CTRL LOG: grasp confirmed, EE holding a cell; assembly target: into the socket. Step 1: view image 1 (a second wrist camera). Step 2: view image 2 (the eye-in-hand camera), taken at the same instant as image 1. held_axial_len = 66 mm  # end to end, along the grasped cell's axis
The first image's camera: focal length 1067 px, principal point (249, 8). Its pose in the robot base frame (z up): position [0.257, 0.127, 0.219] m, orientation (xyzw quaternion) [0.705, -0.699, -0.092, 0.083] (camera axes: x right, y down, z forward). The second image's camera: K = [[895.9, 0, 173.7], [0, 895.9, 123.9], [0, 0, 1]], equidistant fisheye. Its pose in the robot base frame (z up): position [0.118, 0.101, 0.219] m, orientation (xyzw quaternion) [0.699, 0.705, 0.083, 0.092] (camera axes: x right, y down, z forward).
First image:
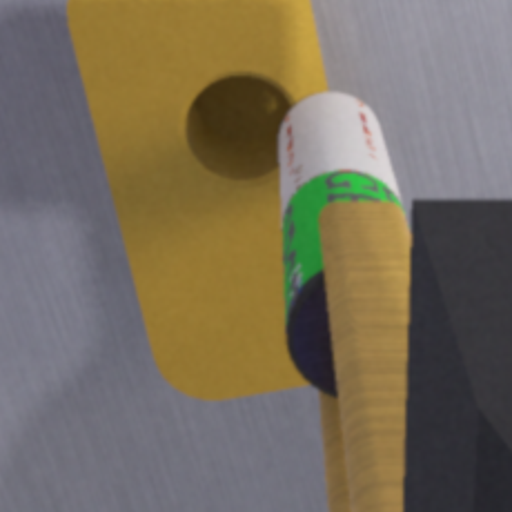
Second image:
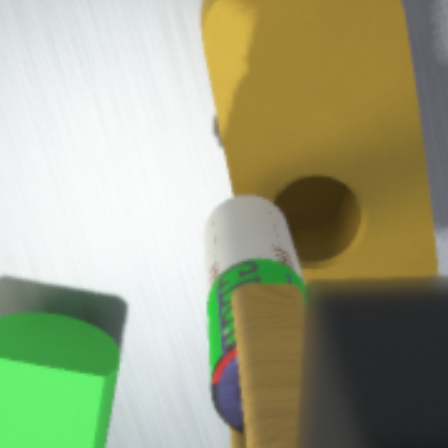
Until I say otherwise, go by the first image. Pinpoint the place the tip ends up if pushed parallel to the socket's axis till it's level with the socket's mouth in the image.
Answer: (328, 127)
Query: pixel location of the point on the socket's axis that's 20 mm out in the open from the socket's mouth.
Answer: (238, 173)
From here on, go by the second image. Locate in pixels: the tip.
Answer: (245, 234)
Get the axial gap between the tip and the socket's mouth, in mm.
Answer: 6.1 mm
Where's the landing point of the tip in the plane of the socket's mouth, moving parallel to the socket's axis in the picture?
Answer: (243, 224)
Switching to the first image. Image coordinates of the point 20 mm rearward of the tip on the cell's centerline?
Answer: (337, 185)
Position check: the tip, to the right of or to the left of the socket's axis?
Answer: Right
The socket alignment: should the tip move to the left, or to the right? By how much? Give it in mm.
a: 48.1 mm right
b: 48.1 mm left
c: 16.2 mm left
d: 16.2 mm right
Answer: c
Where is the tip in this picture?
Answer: (330, 139)
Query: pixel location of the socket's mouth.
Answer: (240, 130)
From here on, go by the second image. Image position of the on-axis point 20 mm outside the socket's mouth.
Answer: (329, 255)
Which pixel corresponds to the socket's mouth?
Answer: (316, 221)
